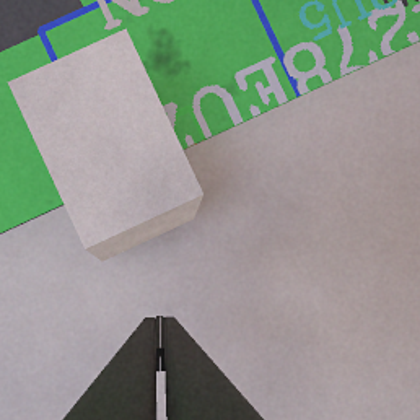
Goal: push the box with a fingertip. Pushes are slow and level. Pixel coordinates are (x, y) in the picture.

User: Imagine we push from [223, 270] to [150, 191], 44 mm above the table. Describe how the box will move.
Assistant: It slides along with almost no turn.
